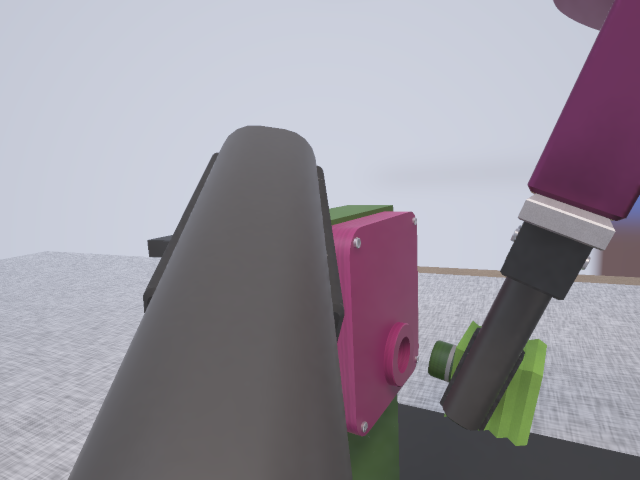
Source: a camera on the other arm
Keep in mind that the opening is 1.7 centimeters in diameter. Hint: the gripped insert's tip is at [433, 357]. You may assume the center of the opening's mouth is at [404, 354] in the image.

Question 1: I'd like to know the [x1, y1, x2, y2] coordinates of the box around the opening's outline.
[397, 336, 410, 373]
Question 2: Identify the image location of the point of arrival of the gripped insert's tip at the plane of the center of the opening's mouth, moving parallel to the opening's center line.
[403, 351]
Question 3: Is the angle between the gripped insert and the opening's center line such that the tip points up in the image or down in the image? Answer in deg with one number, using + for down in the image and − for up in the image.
-8
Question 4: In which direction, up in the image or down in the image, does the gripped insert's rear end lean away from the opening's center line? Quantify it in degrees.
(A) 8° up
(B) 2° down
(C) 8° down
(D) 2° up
C
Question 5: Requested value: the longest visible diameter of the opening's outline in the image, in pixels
37 px
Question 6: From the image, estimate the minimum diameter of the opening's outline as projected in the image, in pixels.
12 px
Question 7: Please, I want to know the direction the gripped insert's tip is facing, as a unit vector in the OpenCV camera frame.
[-0.85, -0.19, 0.49]
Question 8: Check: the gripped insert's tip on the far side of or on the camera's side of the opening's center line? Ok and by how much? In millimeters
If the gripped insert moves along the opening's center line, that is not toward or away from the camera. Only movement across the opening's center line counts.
Camera's side, 1.2 mm
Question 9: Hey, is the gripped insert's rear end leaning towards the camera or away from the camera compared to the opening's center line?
Away
